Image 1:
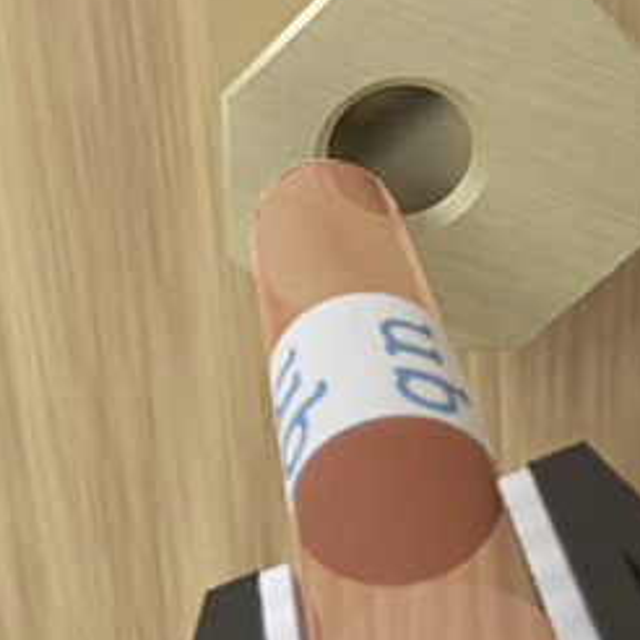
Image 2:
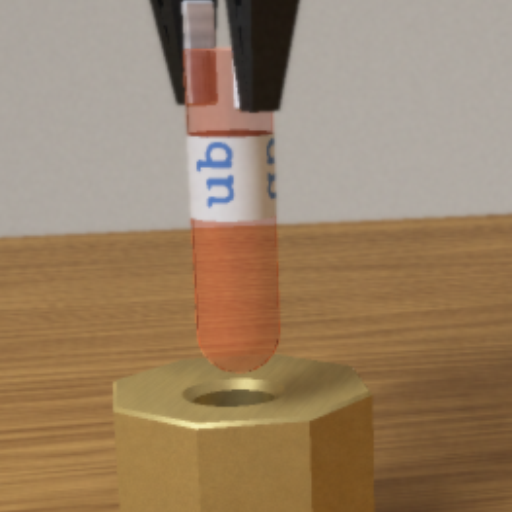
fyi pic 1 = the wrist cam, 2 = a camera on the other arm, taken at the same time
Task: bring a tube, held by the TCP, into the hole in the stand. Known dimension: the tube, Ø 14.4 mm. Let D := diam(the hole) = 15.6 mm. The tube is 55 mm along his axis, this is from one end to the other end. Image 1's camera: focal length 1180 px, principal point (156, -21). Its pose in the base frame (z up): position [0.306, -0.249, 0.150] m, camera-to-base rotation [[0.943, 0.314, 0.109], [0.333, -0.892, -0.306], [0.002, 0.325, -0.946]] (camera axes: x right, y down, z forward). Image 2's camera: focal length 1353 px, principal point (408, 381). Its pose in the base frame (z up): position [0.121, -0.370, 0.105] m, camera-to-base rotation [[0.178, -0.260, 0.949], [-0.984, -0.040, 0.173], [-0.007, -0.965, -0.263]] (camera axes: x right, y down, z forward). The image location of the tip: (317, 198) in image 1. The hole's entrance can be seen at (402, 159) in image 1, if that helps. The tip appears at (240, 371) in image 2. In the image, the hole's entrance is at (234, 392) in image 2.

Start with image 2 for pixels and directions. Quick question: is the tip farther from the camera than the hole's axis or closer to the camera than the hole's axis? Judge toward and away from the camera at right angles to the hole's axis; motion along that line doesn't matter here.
Closer
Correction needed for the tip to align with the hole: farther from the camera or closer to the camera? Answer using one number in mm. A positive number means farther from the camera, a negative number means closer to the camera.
+9.8
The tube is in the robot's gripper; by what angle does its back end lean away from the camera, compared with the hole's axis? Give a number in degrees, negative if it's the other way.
0
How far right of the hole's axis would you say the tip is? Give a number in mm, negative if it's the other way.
+1.2
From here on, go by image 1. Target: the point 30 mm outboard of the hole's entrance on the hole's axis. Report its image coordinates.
(476, 331)
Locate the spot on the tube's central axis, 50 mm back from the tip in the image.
(424, 611)
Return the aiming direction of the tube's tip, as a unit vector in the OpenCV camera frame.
[0.00, -0.32, 0.95]
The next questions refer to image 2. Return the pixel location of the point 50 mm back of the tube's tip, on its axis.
(228, 79)
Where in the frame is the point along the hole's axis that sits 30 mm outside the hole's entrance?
(227, 229)
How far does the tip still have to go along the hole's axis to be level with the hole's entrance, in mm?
6.5 mm
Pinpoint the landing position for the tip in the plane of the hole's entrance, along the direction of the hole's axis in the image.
(241, 406)
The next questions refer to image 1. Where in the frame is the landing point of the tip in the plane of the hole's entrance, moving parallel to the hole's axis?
(309, 167)
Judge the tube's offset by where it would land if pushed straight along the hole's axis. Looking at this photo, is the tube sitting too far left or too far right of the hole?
It's sitting too far left.
